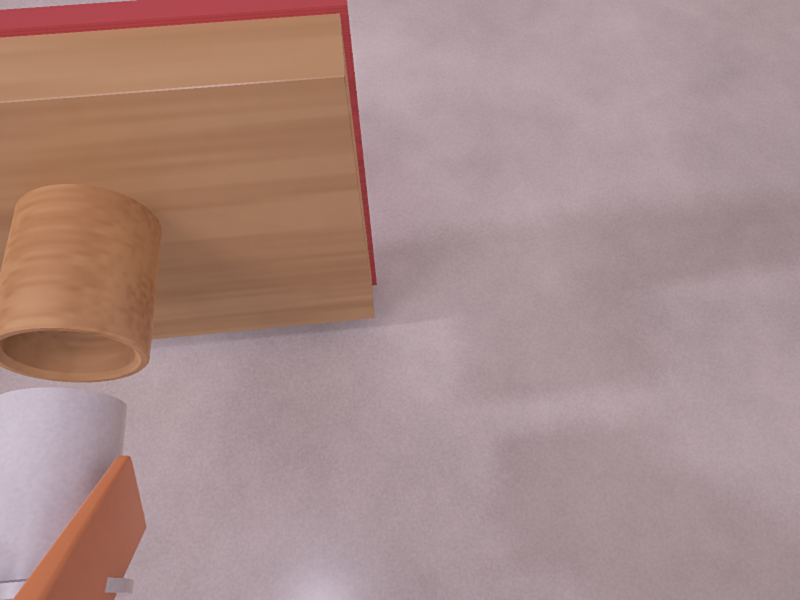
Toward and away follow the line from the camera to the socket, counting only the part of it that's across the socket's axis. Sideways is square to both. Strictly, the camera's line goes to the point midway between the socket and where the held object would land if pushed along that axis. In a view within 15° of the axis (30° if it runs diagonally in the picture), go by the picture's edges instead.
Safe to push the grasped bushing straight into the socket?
Yes. It's lined up and straight, so slide it straight in.
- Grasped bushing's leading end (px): (62, 407)
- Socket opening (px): (70, 357)
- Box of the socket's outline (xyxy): [0, 333, 134, 378]
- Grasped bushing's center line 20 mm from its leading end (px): (43, 527)
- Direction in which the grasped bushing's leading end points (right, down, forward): [-0.10, -0.89, 0.45]
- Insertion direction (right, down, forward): [-0.11, -0.88, 0.46]
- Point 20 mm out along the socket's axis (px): (52, 468)
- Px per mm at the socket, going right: 6.2
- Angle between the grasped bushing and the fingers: 40.0°
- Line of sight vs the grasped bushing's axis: 72.7°
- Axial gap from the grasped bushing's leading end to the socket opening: 9 mm
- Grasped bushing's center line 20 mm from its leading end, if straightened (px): (43, 527)
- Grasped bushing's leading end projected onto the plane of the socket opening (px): (70, 357)
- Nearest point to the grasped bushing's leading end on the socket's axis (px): (62, 407)
